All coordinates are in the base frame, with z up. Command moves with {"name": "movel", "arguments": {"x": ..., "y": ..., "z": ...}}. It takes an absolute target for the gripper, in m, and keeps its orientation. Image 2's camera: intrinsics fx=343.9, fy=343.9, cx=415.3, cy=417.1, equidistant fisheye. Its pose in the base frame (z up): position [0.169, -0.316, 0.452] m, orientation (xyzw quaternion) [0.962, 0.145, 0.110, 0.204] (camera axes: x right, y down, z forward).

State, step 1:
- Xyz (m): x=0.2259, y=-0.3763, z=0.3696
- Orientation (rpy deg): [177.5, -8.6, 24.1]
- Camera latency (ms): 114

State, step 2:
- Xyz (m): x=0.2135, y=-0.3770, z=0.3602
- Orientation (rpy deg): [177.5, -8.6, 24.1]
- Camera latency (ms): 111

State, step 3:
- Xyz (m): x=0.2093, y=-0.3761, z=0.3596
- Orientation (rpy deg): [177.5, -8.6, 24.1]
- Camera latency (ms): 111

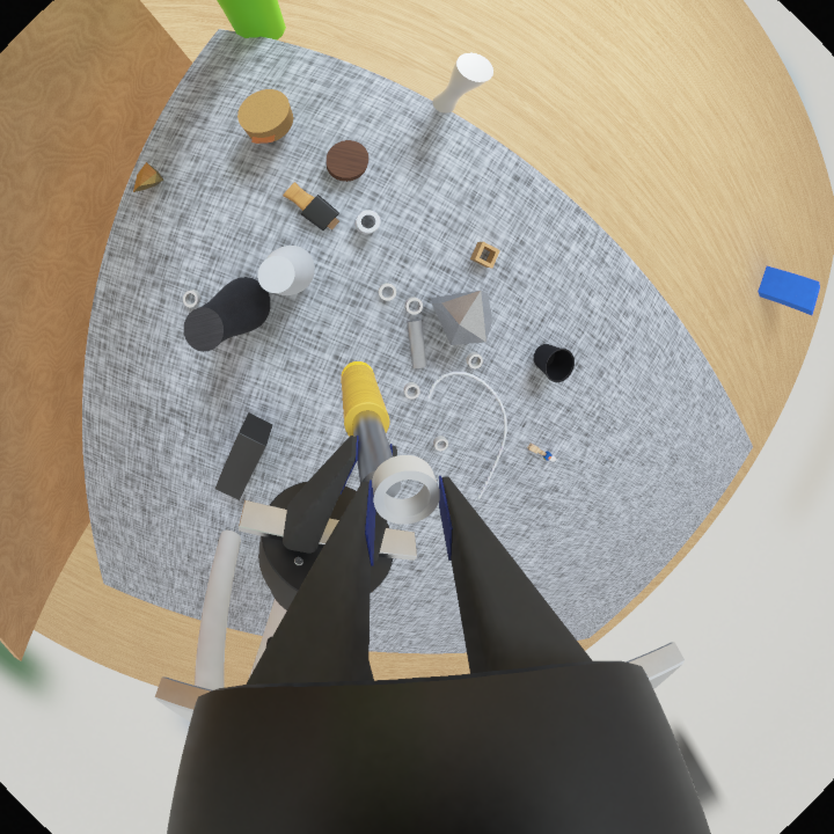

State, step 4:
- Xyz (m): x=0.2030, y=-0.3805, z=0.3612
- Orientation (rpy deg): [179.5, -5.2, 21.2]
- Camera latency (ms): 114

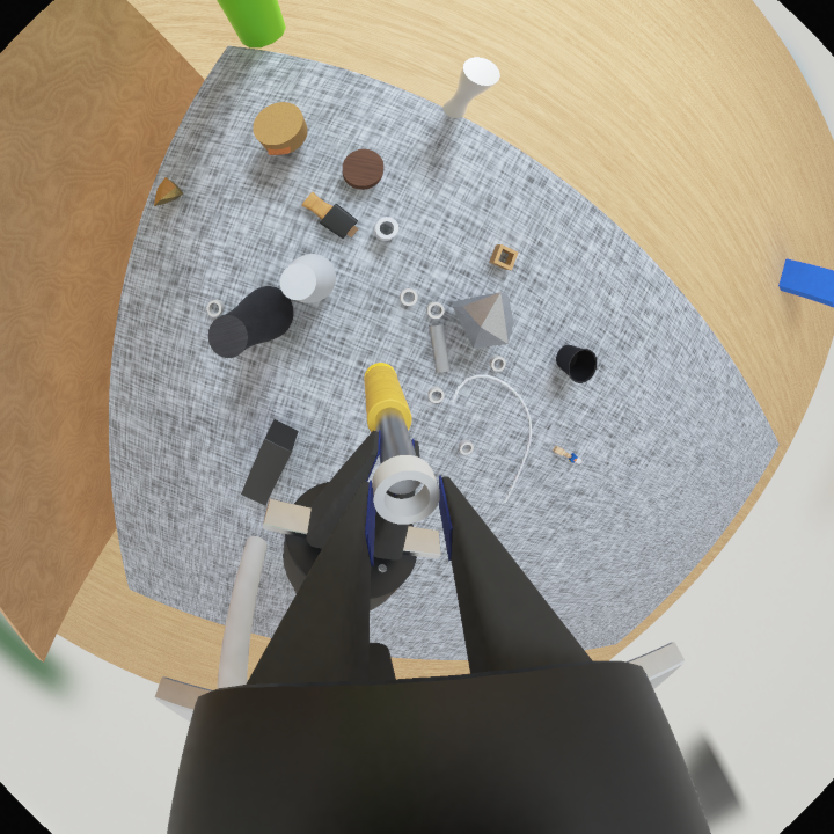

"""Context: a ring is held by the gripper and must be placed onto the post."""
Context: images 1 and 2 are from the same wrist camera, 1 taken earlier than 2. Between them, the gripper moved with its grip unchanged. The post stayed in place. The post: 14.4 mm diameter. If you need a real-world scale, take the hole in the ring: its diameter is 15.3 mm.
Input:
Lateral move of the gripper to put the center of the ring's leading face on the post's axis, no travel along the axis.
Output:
{"name": "movel", "arguments": {"x": 0.2030, "y": -0.3805, "z": 0.3612}}

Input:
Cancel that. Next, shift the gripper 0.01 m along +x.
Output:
{"name": "movel", "arguments": {"x": 0.2130, "y": -0.3805, "z": 0.3612}}
